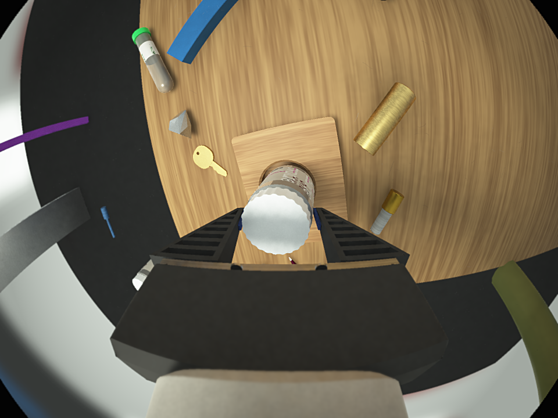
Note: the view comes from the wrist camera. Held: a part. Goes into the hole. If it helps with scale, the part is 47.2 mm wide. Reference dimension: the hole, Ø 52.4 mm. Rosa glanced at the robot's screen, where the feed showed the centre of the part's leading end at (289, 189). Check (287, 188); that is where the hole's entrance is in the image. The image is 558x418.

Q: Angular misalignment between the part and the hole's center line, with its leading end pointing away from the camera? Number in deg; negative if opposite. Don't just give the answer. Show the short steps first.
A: If it were straight, the part would be seen about 22° from end-on
It's seen about 22° from end-on
Its back end leans 22 - 22 = 0°
=> 0

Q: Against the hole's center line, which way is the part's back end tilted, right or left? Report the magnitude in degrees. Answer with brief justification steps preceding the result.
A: Leading end at (289, 189)
50 mm back along its center line: (279, 213)
If it were straight, that would be at (279, 213)
The difference has a component of 0.0 px left
At about 1.4 px/mm, that's 0.0 / 1.4 = 0.0 mm
Its back end leans asin(0.0 / 50) = 0° that way
=> 0 degrees

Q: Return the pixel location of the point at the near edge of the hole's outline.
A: (296, 164)

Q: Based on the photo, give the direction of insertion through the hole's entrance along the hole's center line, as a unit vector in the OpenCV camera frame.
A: [0.18, -0.43, 0.88]

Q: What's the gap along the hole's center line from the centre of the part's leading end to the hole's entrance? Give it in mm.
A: Unclear at this size: about 0 to 15 mm. A closer look would settle it.

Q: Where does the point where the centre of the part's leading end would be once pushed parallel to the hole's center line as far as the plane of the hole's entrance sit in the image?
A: (289, 187)

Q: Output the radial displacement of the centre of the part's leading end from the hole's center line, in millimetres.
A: 3.0 mm
